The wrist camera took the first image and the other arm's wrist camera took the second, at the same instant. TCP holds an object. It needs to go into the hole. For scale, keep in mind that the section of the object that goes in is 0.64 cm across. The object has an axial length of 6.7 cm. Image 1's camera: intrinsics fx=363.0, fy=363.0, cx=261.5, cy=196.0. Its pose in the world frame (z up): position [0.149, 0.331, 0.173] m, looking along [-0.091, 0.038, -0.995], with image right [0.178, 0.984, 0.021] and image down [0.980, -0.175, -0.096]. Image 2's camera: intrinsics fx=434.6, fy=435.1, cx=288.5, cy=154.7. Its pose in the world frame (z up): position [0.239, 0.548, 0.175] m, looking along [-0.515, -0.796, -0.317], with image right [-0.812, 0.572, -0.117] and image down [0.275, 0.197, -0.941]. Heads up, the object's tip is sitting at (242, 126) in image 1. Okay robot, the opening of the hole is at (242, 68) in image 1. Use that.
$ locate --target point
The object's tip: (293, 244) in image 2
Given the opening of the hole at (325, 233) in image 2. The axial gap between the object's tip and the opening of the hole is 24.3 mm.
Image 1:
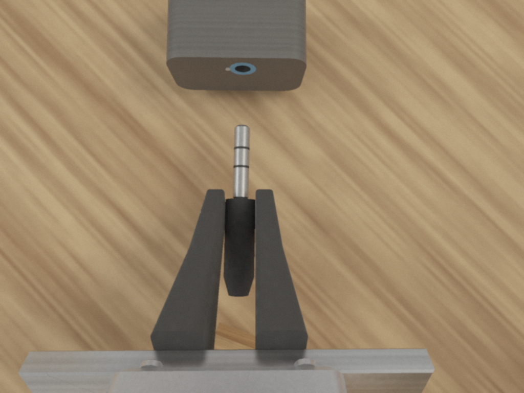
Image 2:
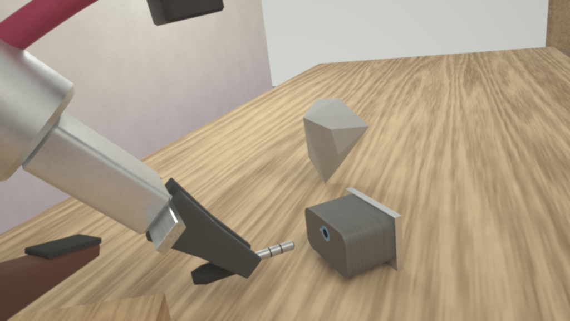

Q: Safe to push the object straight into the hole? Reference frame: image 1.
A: Yes. It's lined up and straight, so slide it straight in.
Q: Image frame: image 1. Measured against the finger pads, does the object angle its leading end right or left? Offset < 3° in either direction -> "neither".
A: neither
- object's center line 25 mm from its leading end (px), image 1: (240, 187)
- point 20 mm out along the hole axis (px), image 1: (242, 116)
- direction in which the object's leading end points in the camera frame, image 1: [0.02, -1.00, 0.09]
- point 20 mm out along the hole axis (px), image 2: (299, 242)
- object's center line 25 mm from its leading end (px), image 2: (257, 256)
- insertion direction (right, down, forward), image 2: [0.90, -0.23, 0.36]
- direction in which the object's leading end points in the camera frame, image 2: [0.91, -0.23, 0.35]
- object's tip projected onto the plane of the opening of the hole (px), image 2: (325, 233)
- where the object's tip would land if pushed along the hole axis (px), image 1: (242, 68)
